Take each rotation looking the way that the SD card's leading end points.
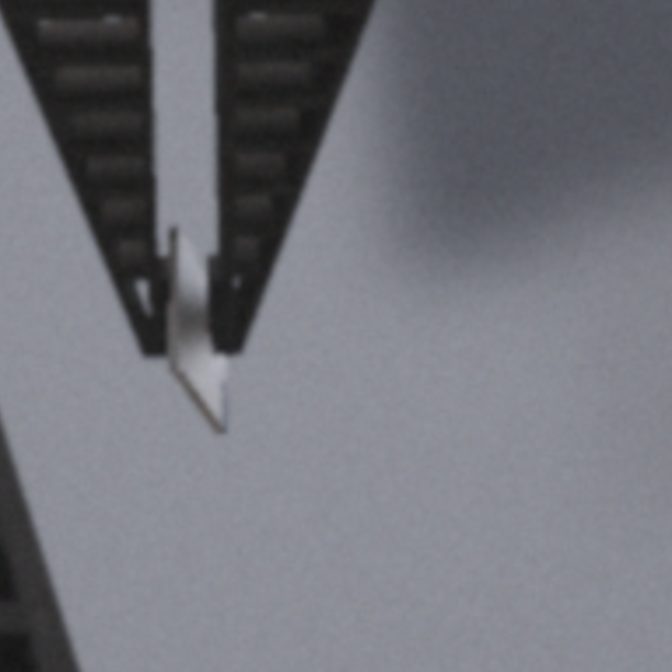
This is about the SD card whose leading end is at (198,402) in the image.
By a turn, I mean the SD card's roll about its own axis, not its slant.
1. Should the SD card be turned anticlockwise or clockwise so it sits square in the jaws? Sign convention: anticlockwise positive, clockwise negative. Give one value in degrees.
22
